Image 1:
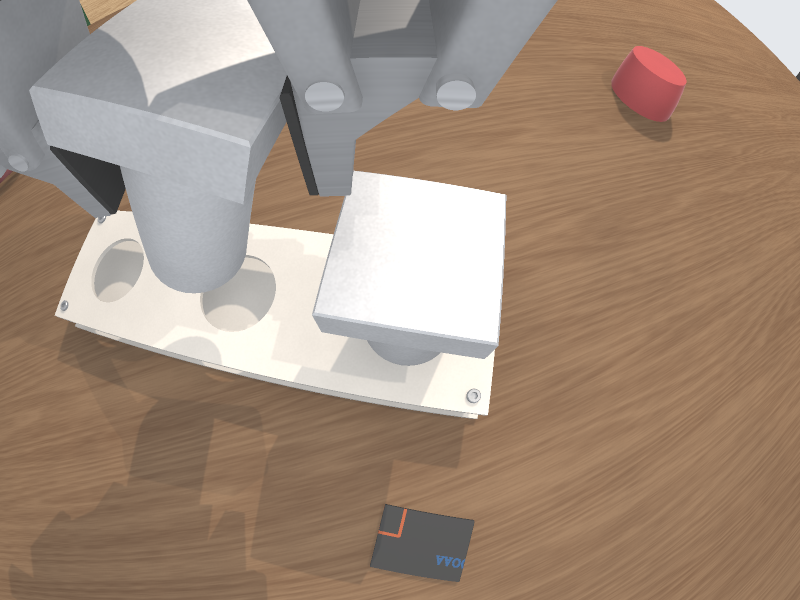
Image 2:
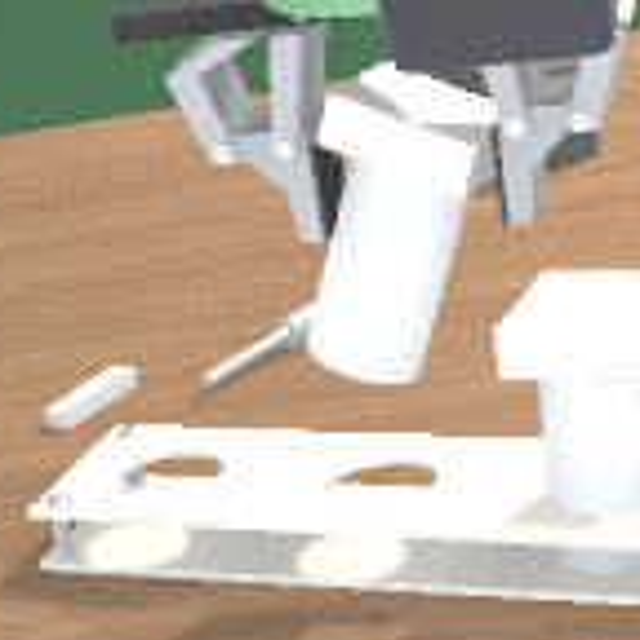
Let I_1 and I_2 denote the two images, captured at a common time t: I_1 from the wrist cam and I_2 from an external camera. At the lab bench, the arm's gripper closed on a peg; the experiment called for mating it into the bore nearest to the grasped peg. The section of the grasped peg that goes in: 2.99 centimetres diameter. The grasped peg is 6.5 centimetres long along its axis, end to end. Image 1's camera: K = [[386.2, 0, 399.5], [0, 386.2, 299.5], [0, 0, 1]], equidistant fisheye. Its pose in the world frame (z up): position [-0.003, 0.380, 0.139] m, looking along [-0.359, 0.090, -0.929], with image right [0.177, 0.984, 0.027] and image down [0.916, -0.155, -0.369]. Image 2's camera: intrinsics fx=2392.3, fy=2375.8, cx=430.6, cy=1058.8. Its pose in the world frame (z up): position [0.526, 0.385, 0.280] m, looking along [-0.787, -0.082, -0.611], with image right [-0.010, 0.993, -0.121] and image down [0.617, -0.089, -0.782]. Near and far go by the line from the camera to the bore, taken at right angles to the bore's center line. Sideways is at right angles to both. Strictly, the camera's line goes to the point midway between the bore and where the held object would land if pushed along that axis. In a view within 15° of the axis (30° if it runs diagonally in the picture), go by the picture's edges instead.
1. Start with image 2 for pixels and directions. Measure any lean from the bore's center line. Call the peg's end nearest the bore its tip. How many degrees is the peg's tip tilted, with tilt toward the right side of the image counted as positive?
-21.6°

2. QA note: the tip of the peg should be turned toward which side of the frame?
Right

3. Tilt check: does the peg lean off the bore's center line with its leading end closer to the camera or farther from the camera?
Farther

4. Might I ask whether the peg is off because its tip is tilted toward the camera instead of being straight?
No

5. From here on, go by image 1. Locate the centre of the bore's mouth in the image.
(236, 291)

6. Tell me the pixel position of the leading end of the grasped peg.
(196, 245)

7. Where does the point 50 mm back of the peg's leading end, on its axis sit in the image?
(189, 108)

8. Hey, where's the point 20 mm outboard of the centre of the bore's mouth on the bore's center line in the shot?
(215, 267)

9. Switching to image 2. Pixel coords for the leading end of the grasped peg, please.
(363, 356)

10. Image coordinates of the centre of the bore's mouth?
(381, 480)

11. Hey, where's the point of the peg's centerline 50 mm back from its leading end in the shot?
(413, 165)

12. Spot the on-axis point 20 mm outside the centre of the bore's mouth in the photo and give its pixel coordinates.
(371, 409)

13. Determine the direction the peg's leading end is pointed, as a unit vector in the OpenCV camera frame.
[-0.26, 0.75, 0.62]

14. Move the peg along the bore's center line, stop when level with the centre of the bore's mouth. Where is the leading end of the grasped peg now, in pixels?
(381, 480)

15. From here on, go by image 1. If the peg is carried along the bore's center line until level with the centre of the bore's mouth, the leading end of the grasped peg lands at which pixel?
(236, 291)
